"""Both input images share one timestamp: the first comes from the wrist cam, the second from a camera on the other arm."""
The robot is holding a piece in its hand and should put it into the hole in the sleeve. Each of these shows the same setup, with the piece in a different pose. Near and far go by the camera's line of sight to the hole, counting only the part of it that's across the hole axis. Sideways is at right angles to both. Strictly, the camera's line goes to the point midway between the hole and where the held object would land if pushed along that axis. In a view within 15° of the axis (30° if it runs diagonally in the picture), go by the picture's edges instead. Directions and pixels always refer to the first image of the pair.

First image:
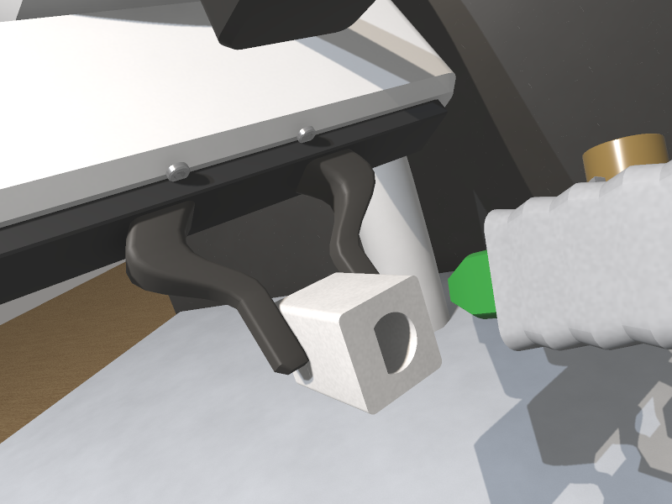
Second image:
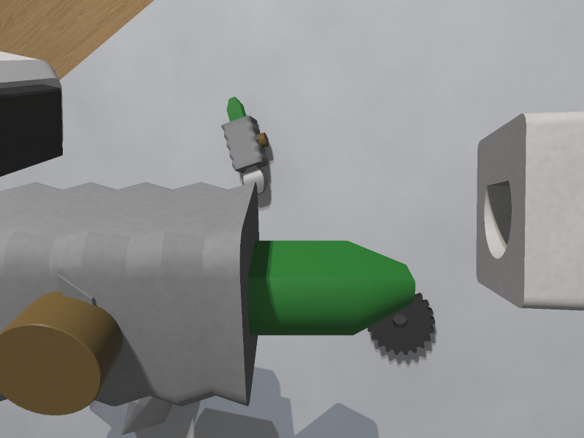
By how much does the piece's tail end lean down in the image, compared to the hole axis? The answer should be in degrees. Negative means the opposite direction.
-9

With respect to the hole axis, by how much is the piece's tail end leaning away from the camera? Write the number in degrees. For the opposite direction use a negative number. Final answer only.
-5

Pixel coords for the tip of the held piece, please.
(454, 289)

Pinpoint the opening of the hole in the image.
(394, 342)

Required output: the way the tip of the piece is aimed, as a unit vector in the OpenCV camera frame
[-0.50, 0.18, 0.85]

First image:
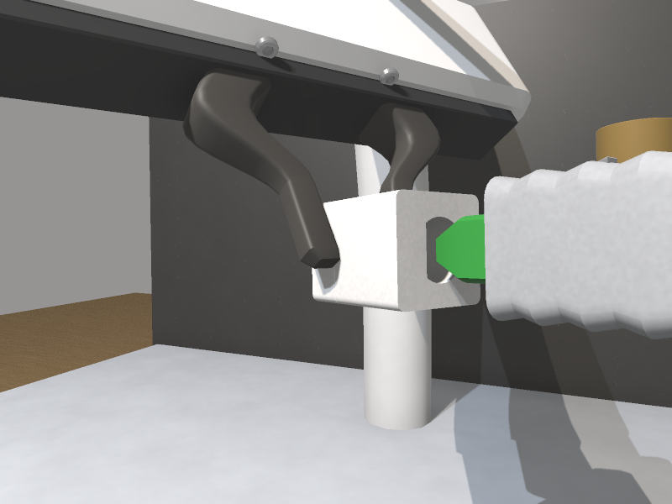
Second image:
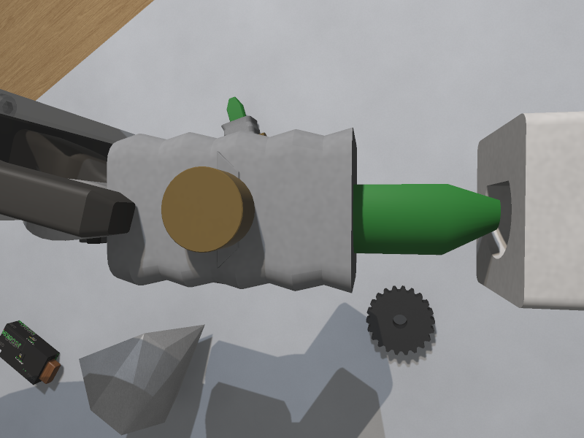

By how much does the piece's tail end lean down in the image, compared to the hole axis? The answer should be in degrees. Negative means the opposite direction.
0

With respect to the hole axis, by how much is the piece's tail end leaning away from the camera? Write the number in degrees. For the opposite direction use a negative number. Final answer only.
0

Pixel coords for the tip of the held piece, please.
(441, 250)

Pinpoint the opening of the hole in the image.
(440, 250)

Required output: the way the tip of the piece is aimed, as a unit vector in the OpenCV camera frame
[-0.56, 0.01, 0.83]

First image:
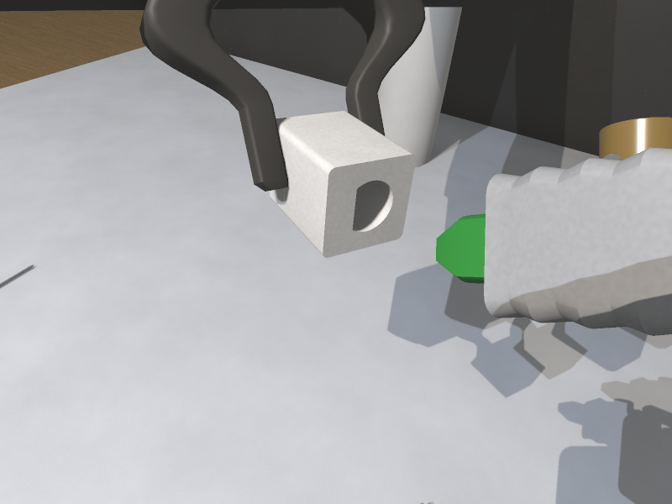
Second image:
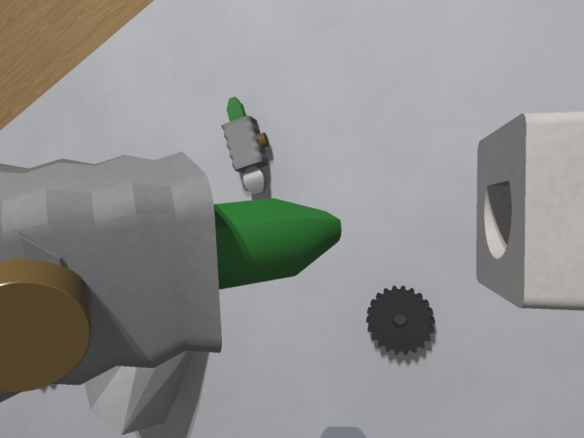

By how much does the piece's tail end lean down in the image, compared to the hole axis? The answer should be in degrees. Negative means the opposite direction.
-28

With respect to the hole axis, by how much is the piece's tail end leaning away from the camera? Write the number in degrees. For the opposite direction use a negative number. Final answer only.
-17

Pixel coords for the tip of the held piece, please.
(441, 249)

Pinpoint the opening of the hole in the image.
(369, 206)

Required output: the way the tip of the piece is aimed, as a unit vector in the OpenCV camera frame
[-0.56, 0.01, 0.83]
